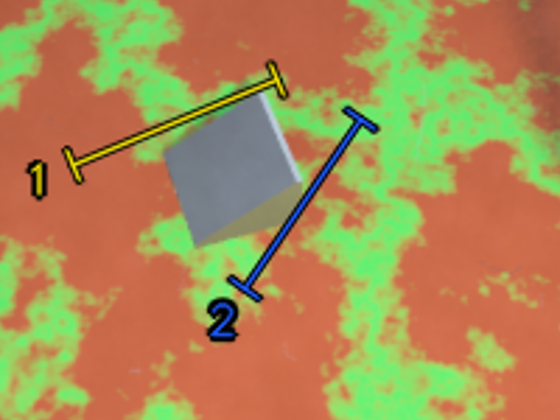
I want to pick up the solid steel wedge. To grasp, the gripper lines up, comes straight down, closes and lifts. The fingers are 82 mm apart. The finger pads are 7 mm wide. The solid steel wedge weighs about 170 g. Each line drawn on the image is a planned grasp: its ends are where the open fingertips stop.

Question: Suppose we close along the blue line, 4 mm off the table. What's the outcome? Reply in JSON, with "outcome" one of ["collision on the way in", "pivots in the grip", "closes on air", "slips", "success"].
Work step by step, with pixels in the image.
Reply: Open fingertips: (244, 288) and (360, 119)
Way in: clear.
The fingers overlap it by 20 mm from their tips.
They meet a corner or a slope.
That's too steep for friction to hold.
Answer: {"outcome": "slips"}
